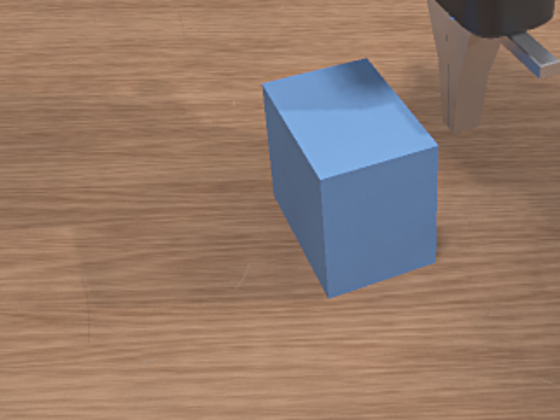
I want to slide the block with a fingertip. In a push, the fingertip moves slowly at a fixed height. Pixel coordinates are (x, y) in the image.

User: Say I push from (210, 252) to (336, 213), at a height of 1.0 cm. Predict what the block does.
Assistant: It slides along with almost no turn.
